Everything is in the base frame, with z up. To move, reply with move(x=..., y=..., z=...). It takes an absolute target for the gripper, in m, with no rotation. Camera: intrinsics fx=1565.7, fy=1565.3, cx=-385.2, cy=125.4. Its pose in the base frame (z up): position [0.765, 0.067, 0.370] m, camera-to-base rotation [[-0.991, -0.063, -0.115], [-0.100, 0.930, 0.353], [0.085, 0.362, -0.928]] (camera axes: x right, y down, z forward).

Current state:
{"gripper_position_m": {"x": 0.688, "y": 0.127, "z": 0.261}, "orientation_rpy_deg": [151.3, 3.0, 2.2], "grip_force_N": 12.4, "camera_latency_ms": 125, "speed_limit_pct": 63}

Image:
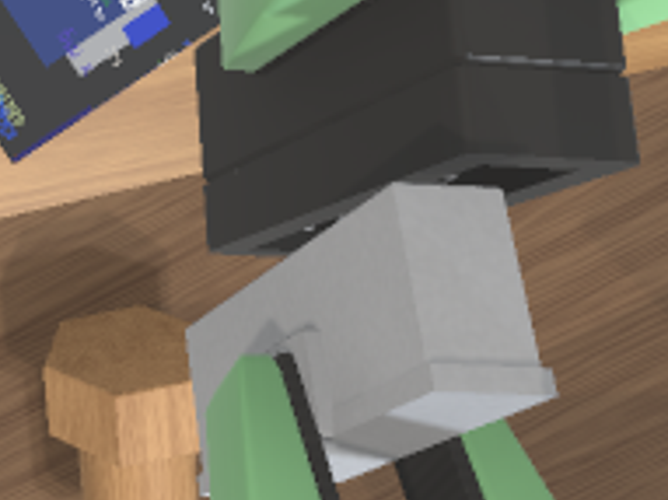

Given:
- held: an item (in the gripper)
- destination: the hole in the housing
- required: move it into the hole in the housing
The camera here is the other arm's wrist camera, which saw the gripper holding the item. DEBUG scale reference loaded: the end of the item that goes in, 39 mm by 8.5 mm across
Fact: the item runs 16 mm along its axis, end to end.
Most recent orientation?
[151.3, 3.0, 2.2]
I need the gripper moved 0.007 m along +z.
move(x=0.688, y=0.127, z=0.268)
